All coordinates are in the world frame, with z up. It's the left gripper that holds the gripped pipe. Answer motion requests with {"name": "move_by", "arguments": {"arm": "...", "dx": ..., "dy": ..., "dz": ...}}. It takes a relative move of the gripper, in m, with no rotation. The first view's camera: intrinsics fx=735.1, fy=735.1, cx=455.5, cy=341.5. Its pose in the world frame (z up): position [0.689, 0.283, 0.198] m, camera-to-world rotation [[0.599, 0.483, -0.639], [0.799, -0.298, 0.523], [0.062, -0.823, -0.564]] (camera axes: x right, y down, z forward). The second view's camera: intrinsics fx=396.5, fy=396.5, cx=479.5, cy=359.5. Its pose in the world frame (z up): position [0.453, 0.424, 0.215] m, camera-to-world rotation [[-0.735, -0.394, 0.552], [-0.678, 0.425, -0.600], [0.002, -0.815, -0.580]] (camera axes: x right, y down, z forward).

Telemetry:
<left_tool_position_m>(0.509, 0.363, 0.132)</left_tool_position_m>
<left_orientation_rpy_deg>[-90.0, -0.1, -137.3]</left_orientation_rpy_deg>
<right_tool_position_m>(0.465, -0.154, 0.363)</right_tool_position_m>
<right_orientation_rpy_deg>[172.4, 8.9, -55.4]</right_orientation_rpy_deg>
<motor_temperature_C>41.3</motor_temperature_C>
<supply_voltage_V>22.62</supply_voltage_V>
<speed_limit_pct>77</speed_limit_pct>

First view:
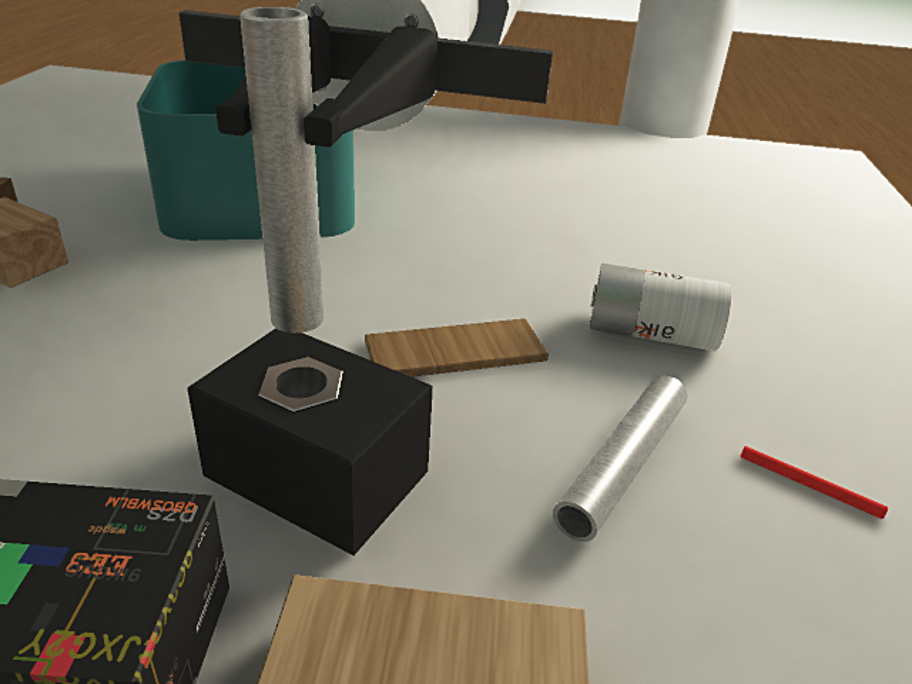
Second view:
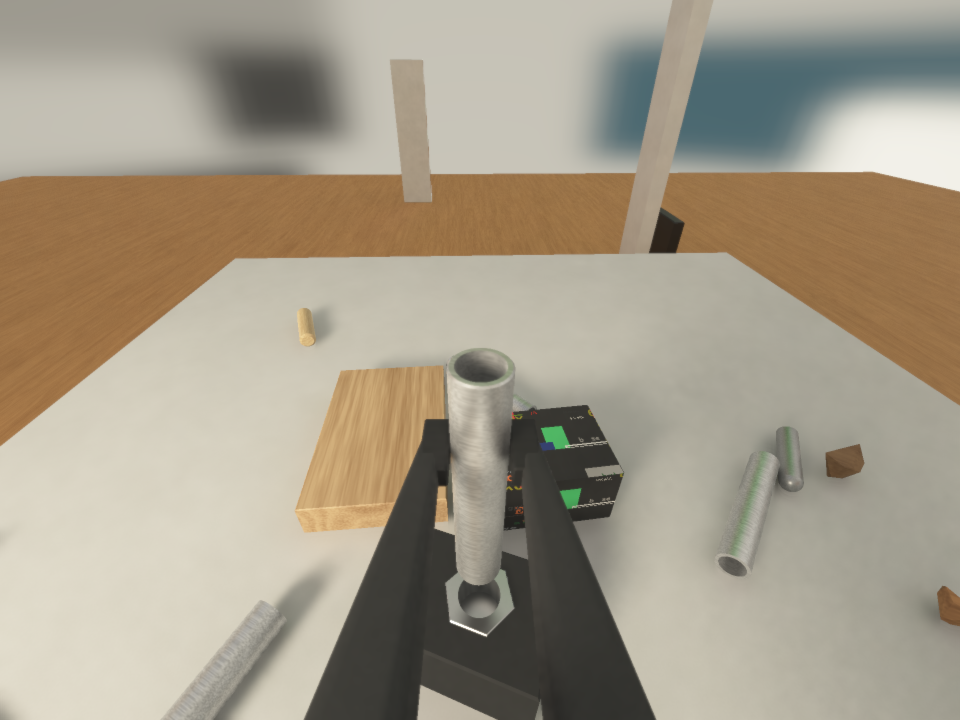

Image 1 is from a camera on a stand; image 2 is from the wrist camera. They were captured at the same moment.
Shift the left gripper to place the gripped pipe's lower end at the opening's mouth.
{"name": "move_by", "arguments": {"arm": "left", "dx": 0.000, "dy": 0.000, "dz": -0.026}}
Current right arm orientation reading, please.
[172.4, 8.9, -55.4]
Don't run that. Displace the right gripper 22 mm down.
{"name": "move_by", "arguments": {"arm": "right", "dx": 0.000, "dy": 0.000, "dz": -0.022}}
